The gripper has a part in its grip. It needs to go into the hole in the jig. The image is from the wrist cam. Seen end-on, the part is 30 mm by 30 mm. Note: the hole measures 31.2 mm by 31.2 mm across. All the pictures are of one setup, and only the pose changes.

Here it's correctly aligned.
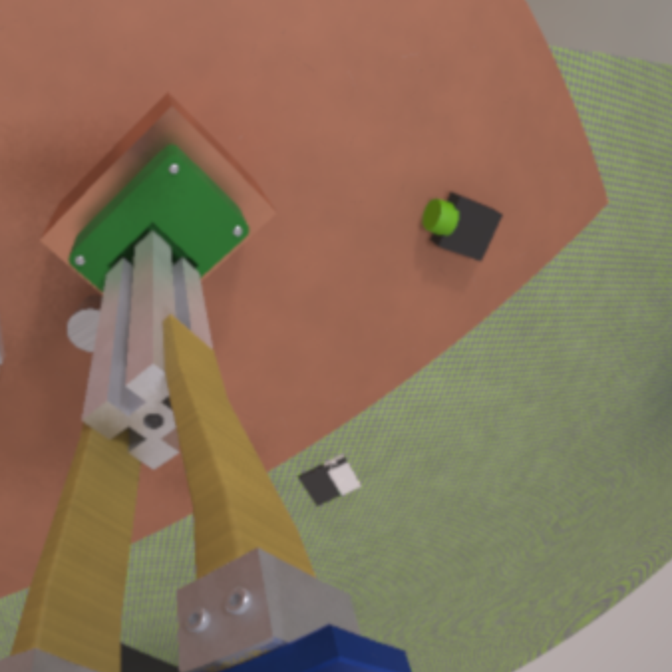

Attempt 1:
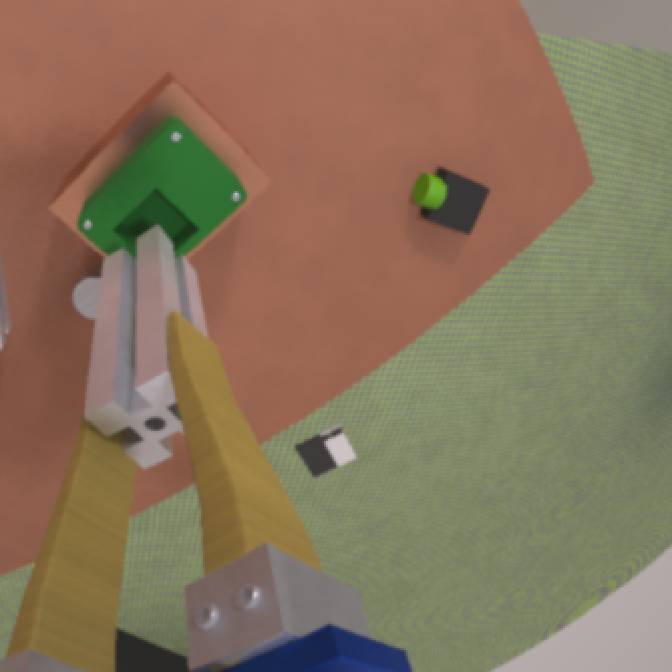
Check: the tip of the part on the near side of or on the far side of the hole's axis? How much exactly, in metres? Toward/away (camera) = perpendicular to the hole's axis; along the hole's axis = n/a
far side, 0.006 m
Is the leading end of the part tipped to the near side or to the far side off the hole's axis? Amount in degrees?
near side, 2°
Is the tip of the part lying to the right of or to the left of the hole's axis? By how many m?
left, 0.003 m
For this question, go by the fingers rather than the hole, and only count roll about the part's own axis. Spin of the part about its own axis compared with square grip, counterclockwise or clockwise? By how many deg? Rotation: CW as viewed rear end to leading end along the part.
clockwise, 10°
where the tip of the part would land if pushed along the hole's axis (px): (150, 240)

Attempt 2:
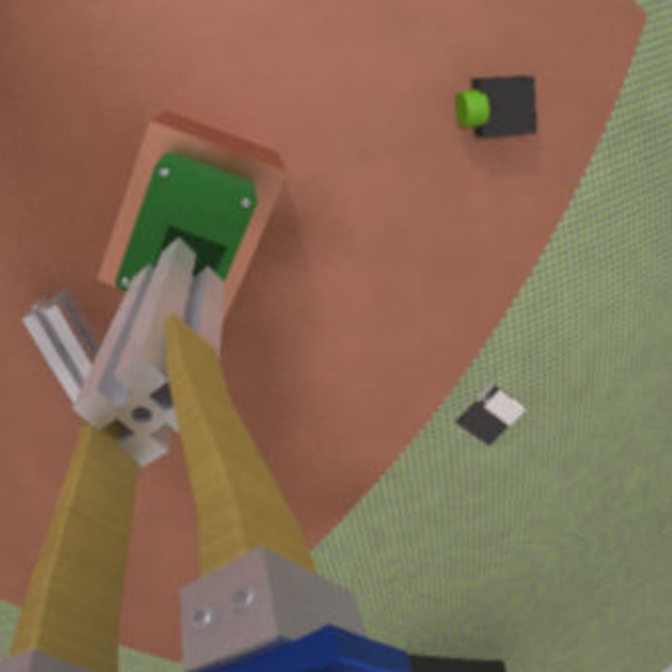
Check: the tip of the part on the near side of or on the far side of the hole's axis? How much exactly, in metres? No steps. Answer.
near side, 0.001 m
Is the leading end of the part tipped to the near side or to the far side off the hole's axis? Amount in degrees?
0°
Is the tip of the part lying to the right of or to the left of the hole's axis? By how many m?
left, 0.002 m
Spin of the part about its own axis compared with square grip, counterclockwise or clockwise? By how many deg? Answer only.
0°
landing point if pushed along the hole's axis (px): (184, 259)

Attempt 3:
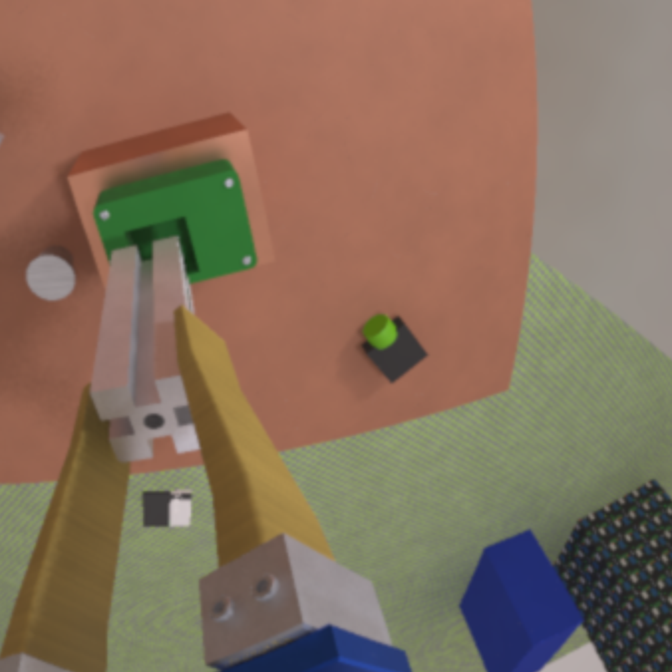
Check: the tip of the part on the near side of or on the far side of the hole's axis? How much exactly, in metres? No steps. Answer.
0.000 m
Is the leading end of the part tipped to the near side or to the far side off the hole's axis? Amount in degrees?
0°
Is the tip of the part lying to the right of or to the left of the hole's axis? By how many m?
left, 0.005 m
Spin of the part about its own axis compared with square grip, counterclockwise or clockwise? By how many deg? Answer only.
clockwise, 32°
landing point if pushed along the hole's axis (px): (152, 252)

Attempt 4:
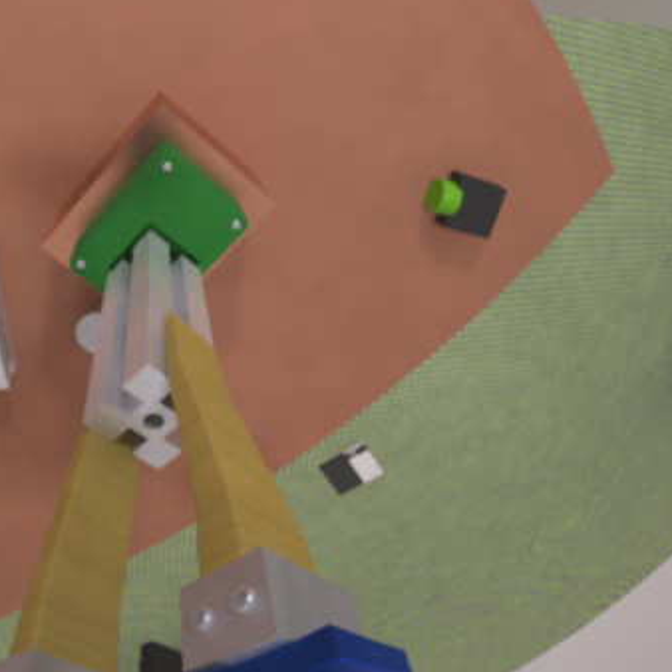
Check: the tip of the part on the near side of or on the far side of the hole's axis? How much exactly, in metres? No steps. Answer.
0.000 m
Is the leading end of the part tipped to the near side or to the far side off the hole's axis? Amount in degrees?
0°
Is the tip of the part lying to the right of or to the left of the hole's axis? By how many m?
0.000 m
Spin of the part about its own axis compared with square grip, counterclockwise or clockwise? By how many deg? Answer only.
counterclockwise, 4°
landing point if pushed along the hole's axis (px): (153, 265)

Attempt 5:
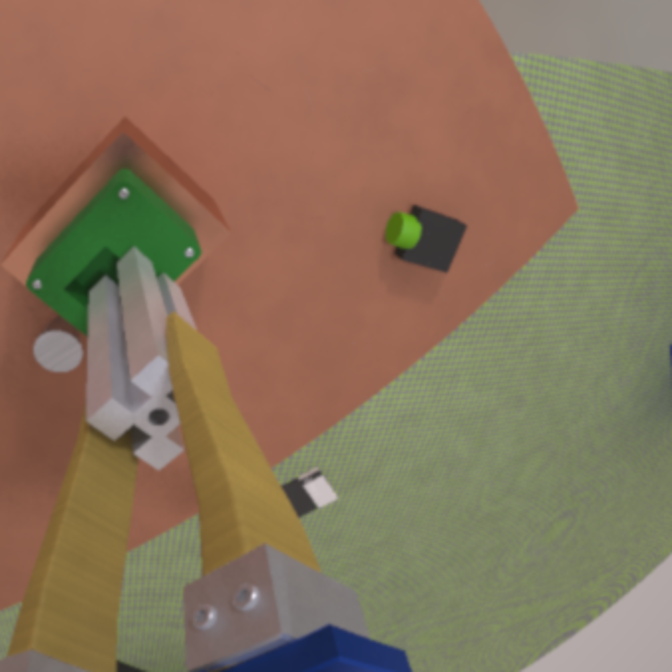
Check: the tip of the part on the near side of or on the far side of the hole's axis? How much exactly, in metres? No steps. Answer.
near side, 0.005 m
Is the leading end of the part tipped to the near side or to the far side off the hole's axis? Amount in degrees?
far side, 4°
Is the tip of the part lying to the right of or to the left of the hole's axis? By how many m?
right, 0.013 m
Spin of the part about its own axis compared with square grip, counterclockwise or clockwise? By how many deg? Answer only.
0°
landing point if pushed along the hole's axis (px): (134, 280)

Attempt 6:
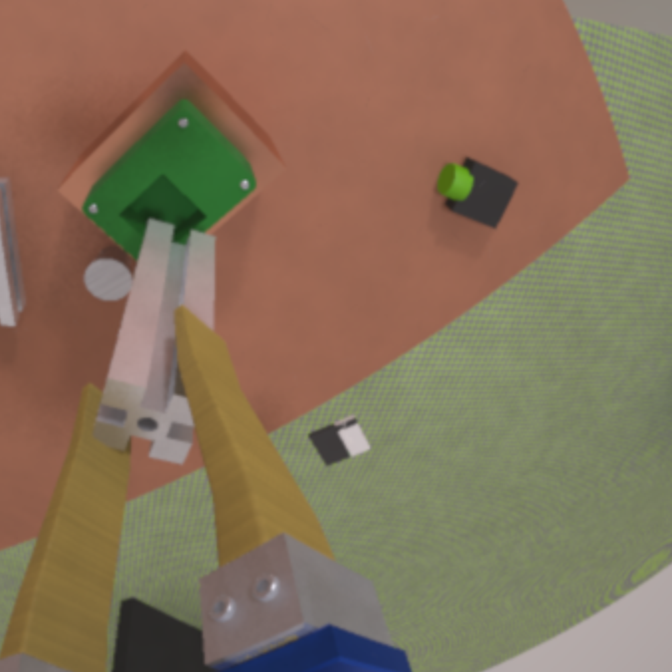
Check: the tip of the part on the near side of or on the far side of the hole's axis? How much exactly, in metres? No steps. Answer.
far side, 0.007 m
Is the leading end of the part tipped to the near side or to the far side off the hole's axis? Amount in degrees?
near side, 2°
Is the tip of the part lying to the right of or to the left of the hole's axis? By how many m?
right, 0.007 m
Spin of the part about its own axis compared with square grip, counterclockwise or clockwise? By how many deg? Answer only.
counterclockwise, 30°
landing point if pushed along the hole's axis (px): (175, 229)
